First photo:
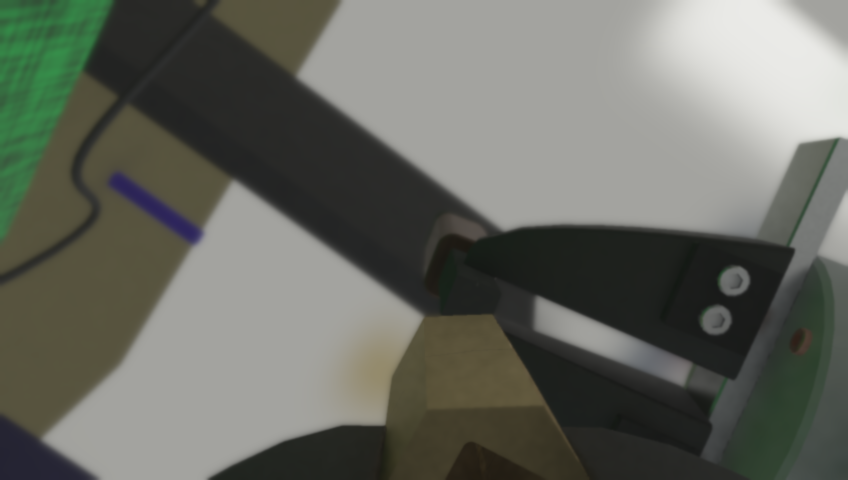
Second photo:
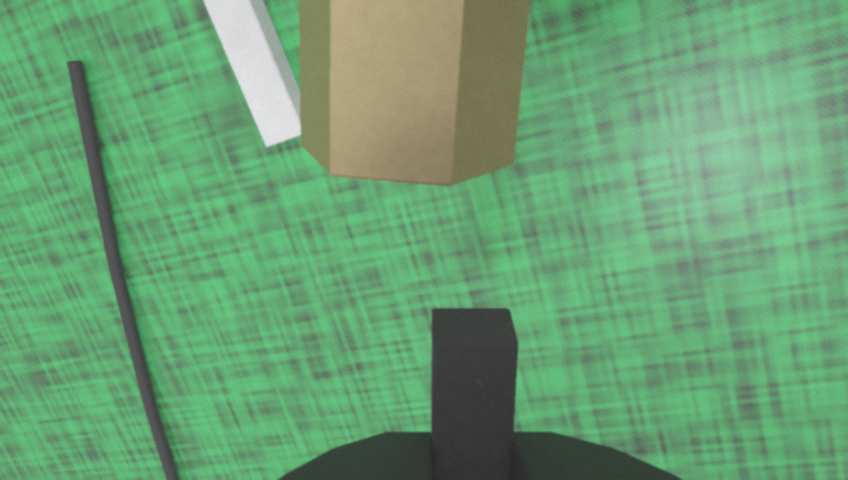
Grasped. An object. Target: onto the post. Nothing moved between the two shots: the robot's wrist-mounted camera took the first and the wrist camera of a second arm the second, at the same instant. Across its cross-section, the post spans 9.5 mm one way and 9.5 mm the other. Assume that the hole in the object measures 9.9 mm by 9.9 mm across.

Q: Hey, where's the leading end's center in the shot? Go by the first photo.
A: [459, 373]

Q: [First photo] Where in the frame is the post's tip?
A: [471, 305]

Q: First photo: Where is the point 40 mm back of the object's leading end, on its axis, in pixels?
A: [480, 471]

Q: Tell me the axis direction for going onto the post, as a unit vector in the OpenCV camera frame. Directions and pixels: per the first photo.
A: [0.01, -0.14, 0.99]

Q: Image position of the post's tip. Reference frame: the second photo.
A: [473, 326]

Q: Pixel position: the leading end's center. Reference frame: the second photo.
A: [405, 157]

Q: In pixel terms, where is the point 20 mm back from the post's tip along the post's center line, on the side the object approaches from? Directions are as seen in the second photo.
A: [477, 156]

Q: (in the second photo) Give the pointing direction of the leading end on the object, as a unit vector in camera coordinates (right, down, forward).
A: [-0.05, 0.93, 0.36]

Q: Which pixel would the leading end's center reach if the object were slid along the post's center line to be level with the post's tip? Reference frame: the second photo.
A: [407, 324]

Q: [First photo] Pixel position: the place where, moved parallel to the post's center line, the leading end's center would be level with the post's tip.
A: [455, 340]

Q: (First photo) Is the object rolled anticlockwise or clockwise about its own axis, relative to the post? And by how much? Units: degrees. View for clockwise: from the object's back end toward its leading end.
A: clockwise, 7.0°

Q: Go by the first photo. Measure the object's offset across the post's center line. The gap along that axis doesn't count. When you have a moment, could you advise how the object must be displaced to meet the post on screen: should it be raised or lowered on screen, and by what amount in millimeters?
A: Raised, 7.0 mm

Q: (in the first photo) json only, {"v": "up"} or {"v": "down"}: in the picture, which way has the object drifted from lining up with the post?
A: {"v": "down"}

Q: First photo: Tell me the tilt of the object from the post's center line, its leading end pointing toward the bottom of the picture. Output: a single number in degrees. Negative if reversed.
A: 2.9

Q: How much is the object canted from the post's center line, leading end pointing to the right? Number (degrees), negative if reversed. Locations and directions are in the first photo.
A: -0.9

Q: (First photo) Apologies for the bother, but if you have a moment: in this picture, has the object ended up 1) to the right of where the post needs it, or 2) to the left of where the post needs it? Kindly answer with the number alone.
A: 2
